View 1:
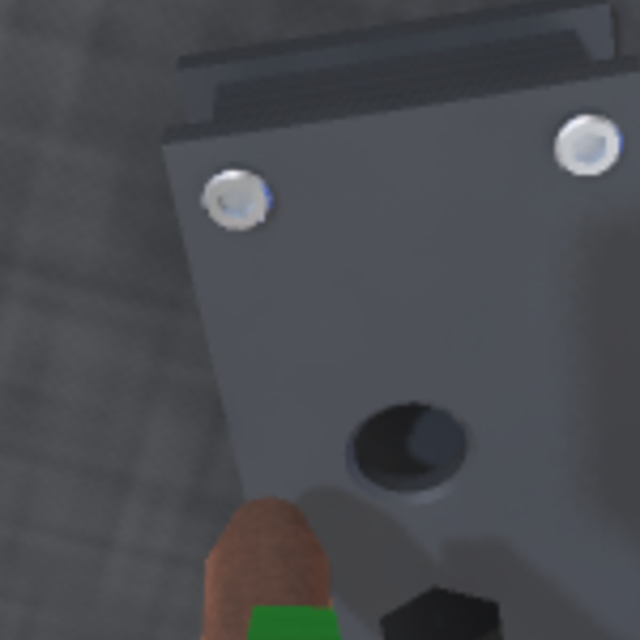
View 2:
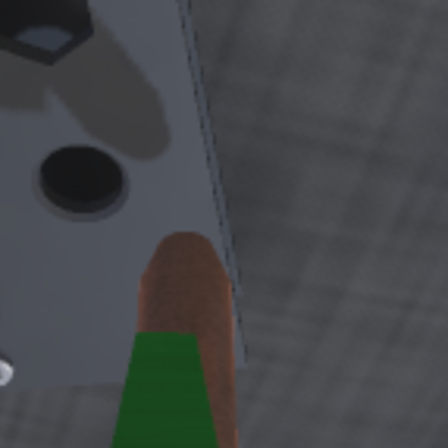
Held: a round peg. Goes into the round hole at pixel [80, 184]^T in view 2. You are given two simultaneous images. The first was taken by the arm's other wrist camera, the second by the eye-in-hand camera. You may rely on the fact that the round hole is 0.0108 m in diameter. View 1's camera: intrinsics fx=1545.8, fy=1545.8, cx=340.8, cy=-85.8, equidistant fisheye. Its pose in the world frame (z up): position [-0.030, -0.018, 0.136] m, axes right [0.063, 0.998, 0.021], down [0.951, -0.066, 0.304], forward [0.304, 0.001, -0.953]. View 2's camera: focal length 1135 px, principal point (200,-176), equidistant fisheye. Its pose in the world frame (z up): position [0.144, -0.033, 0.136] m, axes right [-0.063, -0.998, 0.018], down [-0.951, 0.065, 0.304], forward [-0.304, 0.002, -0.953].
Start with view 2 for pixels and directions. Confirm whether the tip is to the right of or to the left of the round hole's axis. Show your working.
Tip at (185,252), round hole at (80,184)
Gap along the axis ≈ 12.0 mm
Pushed straight in, it lands at (184,192)
Its miss has a component of 104.9 px to the right
Scale that way ≈ 7.98 px/mm
Offset = 104.9 / 7.98 = 13.1 mm
Answer: Right
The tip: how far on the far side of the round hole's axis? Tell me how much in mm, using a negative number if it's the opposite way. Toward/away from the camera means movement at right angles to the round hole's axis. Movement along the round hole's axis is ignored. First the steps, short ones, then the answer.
View 2: tip at (185,252), round hole at (80,184)
View 1: tip at (268,527), round hole at (411,454)
Let g be the gap along the axis, d the offset away from view 2's camera, and s the offset to the right in view 2
s ≈ 13.1 mm
In view 2 it looks 6.5 mm out along the axis: 0.59 g + 0.81 d - 0.06 s = 6.5
In view 1 it looks 5.3 mm out along the axis: 0.61 g - 0.78 d - 0.14 s = 5.3
Solving: g = 12.0 mm, d = 0.2 mm
Answer: 0.2
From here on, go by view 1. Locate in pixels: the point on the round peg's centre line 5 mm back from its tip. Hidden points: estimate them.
(268,562)
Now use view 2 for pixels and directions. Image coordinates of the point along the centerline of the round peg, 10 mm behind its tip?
(185,311)
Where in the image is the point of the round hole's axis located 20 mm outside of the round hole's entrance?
(67,287)
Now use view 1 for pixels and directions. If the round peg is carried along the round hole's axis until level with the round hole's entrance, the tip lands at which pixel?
(271,445)
